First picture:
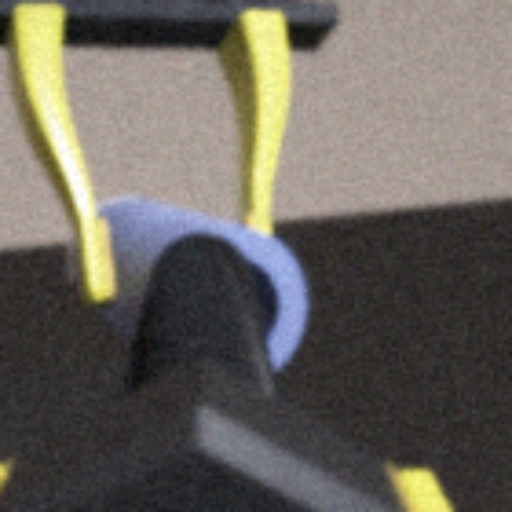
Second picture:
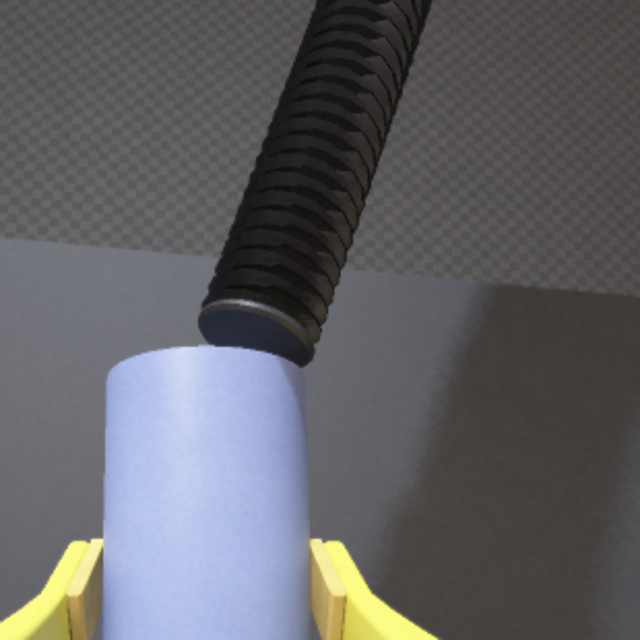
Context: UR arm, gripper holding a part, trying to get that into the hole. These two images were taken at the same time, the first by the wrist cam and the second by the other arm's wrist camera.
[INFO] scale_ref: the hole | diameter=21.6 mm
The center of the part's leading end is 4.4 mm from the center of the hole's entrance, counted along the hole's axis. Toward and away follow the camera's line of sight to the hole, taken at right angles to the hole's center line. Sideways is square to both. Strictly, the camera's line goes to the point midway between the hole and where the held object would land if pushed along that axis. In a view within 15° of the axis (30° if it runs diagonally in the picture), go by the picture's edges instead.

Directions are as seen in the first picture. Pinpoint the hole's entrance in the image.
(229, 311)

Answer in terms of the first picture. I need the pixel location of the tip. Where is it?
(201, 281)

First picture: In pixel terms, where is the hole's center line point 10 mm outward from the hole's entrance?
(248, 320)

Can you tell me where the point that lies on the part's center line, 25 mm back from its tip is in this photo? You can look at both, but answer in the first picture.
(201, 316)

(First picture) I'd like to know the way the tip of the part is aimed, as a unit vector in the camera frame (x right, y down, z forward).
[0.02, -0.35, 0.94]

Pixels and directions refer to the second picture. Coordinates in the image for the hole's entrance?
(206, 384)

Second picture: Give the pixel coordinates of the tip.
(253, 343)

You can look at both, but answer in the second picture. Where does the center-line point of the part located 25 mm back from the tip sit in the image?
(300, 211)

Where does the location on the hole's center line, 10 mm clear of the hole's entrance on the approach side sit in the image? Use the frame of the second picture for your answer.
(206, 328)

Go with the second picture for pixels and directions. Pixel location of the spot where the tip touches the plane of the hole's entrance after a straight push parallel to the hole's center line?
(253, 370)

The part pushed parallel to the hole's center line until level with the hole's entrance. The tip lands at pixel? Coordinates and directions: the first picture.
(194, 278)

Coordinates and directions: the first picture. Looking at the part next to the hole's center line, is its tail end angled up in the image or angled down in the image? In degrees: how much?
12 degrees down

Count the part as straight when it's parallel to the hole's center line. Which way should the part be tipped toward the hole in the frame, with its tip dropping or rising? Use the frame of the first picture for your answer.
dropping

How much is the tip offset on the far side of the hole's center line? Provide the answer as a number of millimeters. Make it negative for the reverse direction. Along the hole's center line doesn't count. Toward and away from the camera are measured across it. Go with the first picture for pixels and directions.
-10

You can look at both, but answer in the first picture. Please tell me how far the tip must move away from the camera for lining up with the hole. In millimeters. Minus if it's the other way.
10

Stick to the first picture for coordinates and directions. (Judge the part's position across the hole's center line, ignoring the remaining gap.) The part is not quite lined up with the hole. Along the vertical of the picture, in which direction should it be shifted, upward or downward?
Downward

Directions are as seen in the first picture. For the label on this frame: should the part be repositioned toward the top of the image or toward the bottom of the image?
Bottom

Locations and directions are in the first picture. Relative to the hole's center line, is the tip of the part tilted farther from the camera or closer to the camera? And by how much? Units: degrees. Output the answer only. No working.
15 degrees farther

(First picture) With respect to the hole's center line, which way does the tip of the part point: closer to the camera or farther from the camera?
Farther

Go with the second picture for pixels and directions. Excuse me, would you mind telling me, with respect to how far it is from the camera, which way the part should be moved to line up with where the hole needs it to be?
Farther from the camera
